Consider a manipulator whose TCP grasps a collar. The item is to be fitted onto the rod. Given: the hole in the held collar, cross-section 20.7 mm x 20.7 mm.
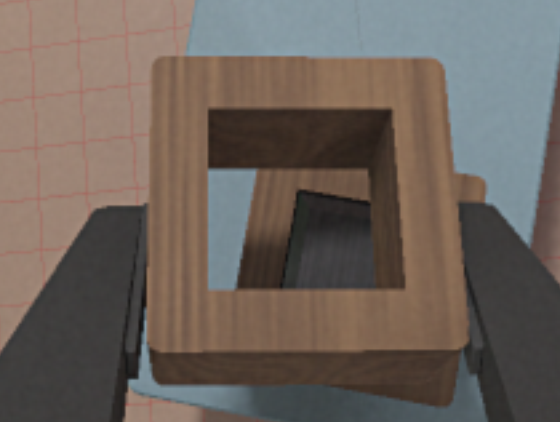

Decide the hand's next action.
Swing the collar's tail end 7° left and 17° down in the image, pivoting on its leading end. Roll it 11° clockwise, as seen from its tail end. Shift the collar 8.4 mm right and 3.7 mm down in the image. Then slide it straight on.
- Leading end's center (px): (289, 248)
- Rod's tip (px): (357, 276)
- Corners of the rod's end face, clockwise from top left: (310, 208), (425, 228), (406, 346), (289, 324)
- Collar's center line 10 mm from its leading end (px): (296, 222)
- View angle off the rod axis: 2°
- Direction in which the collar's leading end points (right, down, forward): [-0.05, 0.41, 0.91]

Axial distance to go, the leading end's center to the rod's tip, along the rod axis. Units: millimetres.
Unclear from nearly end-on: roughly 3 to 20 mm. A side view would help.
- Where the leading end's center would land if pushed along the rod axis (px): (291, 247)
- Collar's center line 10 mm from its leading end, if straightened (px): (286, 249)
